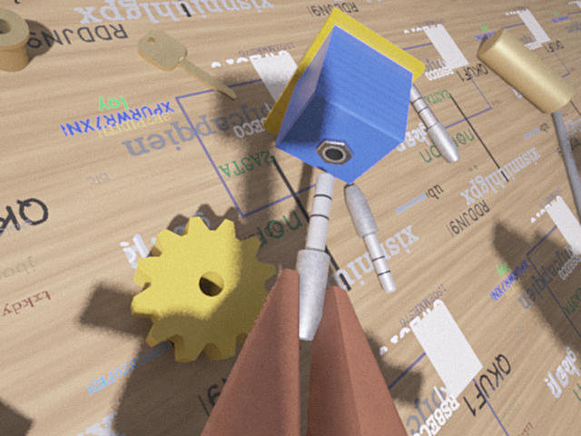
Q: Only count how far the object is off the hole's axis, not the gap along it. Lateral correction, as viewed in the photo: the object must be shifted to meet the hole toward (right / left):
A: Right
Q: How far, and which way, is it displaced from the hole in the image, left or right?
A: 1.0 mm left
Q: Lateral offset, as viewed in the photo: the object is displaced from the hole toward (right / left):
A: Left
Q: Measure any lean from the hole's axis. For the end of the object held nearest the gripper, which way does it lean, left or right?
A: right
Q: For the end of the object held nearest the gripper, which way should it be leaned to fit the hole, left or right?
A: left
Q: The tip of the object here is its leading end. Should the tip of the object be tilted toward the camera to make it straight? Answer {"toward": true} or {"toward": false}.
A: {"toward": false}
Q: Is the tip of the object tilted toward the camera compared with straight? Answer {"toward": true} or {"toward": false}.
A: {"toward": true}
